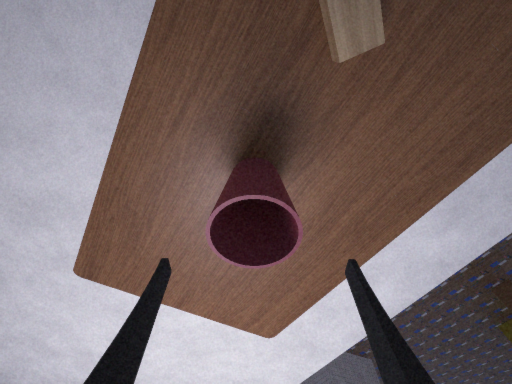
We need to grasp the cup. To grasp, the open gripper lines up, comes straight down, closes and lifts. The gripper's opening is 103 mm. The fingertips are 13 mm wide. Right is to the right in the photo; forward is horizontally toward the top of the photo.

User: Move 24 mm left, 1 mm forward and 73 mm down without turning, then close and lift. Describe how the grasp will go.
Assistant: A finger hits the cup on the way in.
